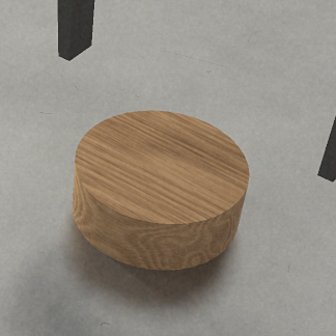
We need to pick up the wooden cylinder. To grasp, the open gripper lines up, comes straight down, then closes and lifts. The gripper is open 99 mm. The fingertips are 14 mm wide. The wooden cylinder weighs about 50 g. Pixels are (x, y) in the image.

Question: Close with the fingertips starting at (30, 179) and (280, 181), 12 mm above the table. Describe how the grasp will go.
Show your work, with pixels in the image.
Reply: Way in: clear.
The fingers overlap it by 13 mm from their tips.
Width at the pads: 65 mm
Once gripped, the pads press on it head-on.
Weight: about 50 g
Center of mass: (158, 186), 4 mm horizontally from the middle of where it's gripped
The pads can hold that.
Answer: It's held firmly, and lifts cleanly.
